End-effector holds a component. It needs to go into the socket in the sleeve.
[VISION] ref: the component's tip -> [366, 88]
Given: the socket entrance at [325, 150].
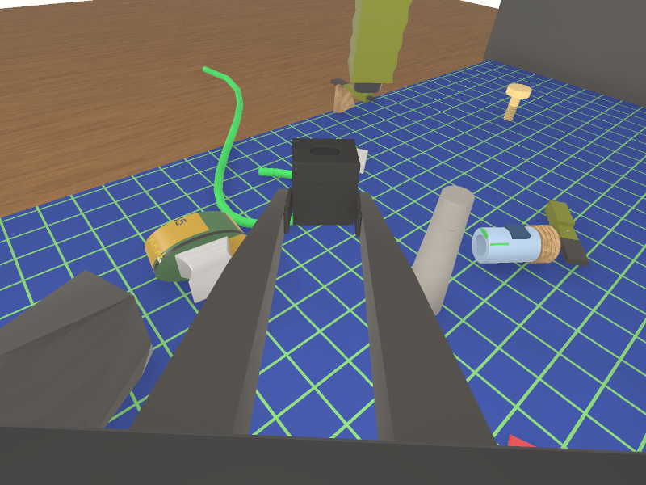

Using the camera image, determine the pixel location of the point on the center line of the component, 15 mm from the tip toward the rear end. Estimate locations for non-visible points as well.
[375, 41]

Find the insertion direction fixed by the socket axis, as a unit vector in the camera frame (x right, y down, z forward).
[-0.04, 0.74, 0.67]

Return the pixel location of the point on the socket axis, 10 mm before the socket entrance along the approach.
[326, 118]

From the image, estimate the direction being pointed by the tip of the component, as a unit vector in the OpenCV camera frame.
[-0.05, 0.50, 0.86]

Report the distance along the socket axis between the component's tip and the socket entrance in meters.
0.015 m

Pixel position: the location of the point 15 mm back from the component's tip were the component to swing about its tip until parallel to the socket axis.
[373, 33]

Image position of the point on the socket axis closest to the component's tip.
[327, 102]

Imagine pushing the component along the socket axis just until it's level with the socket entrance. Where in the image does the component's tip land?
[361, 133]

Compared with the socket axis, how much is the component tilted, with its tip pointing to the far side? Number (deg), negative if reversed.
18

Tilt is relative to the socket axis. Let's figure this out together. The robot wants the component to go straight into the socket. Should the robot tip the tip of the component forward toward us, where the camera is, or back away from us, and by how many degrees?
Forward toward us, 18 degrees.

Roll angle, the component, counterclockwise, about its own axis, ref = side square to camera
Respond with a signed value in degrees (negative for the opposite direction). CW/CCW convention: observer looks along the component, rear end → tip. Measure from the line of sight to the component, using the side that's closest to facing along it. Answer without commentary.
13

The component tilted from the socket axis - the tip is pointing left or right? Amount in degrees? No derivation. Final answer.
2 deg left

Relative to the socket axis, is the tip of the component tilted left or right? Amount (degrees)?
2 deg left

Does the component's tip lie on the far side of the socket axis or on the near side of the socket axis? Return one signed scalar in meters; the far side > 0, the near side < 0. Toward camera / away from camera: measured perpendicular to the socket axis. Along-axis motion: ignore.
0.013

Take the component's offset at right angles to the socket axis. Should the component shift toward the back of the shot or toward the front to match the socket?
Toward the front

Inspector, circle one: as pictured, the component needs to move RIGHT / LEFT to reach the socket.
Left

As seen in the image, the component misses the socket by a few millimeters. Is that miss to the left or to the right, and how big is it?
To the right, 11 mm

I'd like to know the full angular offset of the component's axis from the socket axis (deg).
18
